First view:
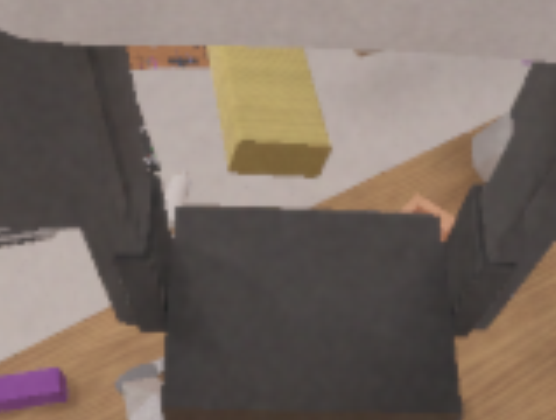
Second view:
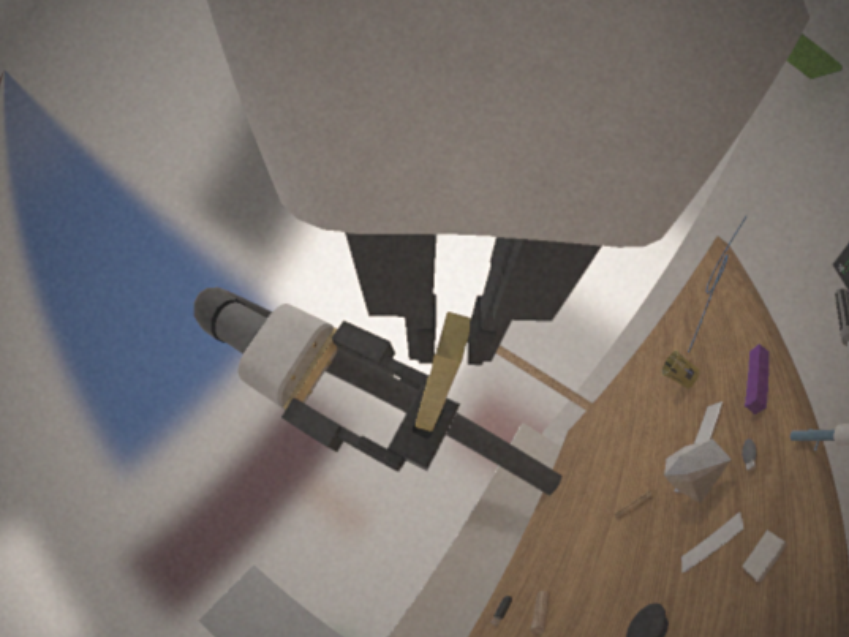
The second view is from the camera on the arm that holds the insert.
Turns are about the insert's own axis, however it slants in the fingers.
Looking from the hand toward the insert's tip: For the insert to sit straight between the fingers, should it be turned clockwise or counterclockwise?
counterclockwise
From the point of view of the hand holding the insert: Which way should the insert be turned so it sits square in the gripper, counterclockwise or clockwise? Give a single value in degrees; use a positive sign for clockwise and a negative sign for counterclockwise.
-13
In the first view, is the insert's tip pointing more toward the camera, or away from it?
toward
